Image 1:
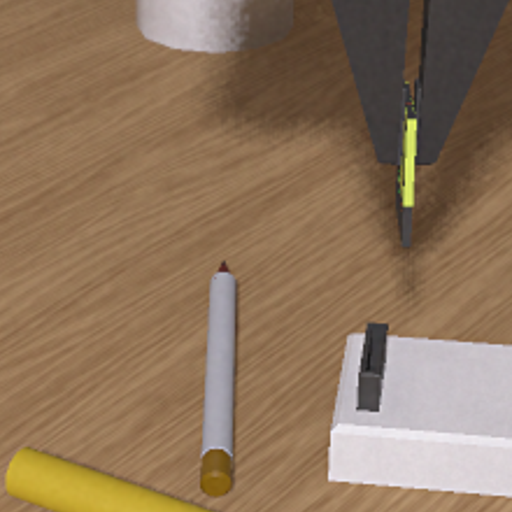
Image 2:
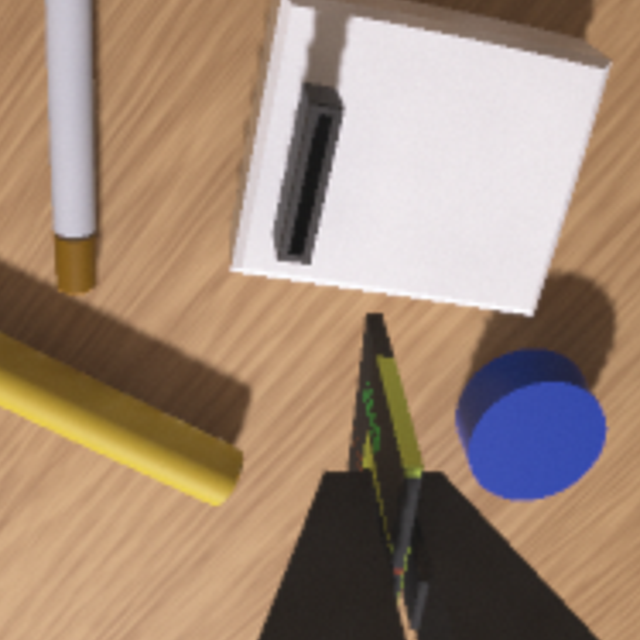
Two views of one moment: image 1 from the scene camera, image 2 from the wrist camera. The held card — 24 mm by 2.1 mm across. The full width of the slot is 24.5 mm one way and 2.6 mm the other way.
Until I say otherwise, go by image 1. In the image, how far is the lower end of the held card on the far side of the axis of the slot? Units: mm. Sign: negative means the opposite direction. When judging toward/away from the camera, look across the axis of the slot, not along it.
-11.7
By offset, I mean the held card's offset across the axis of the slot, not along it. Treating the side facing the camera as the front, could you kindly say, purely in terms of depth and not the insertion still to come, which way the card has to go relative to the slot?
Toward the back
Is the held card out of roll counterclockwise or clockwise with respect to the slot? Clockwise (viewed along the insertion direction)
Counterclockwise
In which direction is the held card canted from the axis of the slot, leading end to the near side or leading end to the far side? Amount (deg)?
Near side, 0.7°
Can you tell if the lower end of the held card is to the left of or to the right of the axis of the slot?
Right
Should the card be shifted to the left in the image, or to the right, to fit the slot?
It should be shifted to the left.
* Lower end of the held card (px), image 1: (402, 226)
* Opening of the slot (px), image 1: (373, 347)
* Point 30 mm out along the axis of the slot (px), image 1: (380, 245)
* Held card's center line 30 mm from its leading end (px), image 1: (407, 108)
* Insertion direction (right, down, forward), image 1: [0.00, 0.84, 0.55]
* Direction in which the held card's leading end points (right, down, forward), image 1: [0.02, 0.84, 0.53]
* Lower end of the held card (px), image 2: (364, 394)
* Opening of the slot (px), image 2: (310, 186)
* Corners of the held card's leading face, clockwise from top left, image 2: (365, 312), (382, 312), (362, 469), (346, 469)
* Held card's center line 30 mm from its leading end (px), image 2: (395, 547)
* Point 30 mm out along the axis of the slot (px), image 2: (331, 270)
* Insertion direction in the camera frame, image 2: [-0.02, -0.50, 0.87]
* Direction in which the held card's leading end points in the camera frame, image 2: [0.00, -0.48, 0.88]
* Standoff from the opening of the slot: 41.3 mm
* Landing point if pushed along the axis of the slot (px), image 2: (329, 256)
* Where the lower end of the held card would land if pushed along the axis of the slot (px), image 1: (392, 371)
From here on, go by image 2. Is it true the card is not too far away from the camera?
No
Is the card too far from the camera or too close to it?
Too far from the camera, by 12.8 mm.
